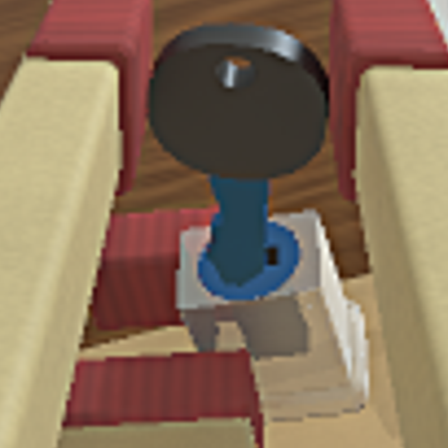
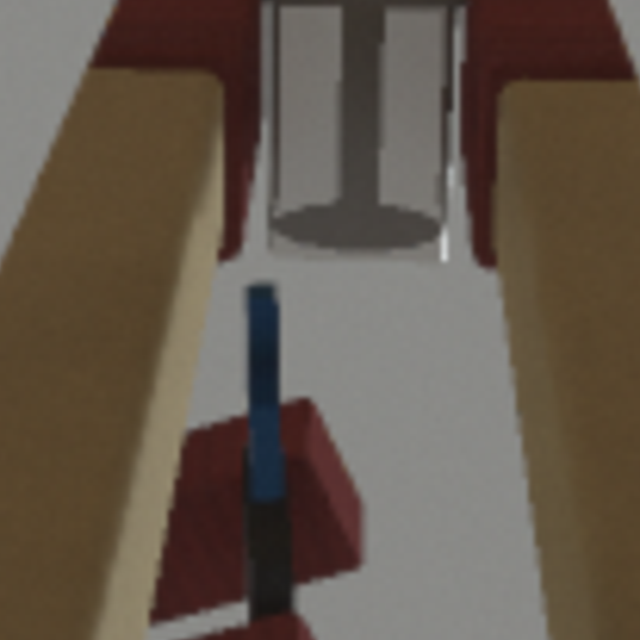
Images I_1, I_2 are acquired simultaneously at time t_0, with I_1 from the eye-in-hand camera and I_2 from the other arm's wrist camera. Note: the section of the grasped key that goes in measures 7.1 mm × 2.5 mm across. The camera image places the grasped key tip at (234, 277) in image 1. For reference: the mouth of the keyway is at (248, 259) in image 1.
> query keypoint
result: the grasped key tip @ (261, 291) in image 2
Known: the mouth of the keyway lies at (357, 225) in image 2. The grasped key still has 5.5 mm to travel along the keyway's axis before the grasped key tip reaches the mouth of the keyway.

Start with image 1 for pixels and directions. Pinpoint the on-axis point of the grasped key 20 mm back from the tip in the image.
(237, 155)
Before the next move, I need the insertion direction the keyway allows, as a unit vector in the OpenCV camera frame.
[0.28, 0.73, 0.62]
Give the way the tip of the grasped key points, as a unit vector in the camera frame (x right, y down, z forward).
[0.01, 0.76, 0.65]
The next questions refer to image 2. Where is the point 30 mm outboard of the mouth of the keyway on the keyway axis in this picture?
(348, 575)
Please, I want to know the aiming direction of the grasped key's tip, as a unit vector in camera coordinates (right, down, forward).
[-0.02, -0.87, -0.49]
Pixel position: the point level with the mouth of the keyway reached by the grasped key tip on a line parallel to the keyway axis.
(262, 224)
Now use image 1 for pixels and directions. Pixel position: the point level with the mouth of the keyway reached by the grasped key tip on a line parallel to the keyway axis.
(245, 306)
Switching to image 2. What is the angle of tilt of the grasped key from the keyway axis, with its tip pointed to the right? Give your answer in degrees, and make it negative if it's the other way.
-1
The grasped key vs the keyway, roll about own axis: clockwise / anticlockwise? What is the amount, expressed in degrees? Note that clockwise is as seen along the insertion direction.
clockwise, 6°
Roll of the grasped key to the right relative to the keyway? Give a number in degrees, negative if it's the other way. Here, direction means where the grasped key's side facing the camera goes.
6
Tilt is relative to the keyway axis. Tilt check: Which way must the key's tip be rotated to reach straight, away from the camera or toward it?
The tip must be rotated 15° away from the camera.
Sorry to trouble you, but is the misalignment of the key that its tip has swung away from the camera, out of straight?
No
